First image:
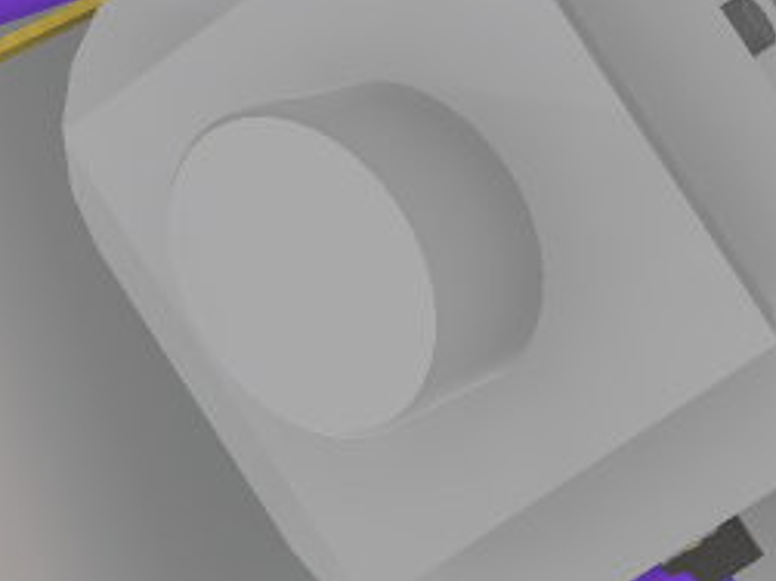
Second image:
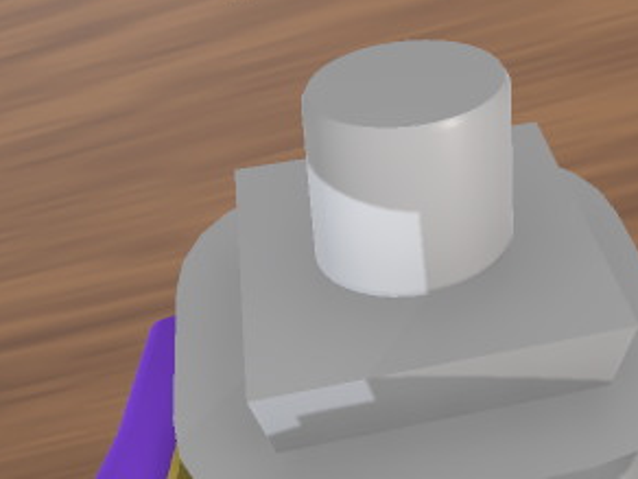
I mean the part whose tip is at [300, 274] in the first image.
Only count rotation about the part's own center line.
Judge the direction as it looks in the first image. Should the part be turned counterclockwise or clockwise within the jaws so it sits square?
Clockwise
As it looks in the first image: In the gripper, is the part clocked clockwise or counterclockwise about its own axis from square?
Counterclockwise
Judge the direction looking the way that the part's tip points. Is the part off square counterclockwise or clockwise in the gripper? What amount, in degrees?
Clockwise, 10°
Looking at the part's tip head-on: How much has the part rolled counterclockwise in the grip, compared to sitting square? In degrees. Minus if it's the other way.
10
